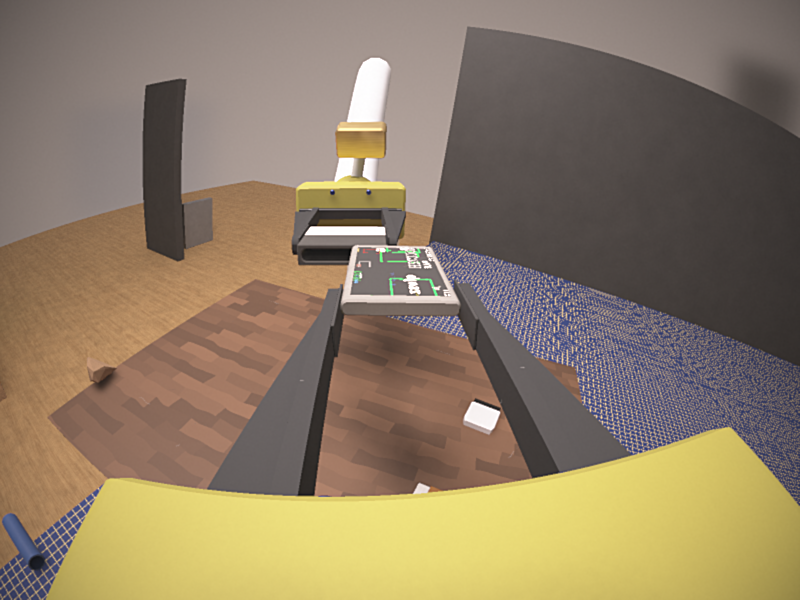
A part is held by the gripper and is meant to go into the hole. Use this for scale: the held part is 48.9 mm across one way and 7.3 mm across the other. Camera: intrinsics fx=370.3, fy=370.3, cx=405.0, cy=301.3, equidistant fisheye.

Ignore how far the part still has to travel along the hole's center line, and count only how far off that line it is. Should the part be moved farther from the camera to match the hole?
Yes
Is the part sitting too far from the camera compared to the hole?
No
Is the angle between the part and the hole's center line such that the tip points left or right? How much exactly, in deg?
0 degrees
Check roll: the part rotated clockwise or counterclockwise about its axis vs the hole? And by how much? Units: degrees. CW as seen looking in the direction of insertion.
0 degrees
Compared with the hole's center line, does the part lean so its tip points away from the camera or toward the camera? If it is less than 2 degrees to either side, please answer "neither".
neither
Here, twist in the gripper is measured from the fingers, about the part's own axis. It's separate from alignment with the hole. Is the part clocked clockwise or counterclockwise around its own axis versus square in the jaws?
Clockwise
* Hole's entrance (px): (341, 255)
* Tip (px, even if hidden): (392, 251)
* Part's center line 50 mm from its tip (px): (397, 280)
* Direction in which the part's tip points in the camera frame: [-0.08, -0.41, 0.91]
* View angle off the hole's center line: 18 degrees
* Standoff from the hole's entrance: 0.2 mm
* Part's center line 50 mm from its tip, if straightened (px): (397, 280)
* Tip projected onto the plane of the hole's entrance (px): (392, 251)
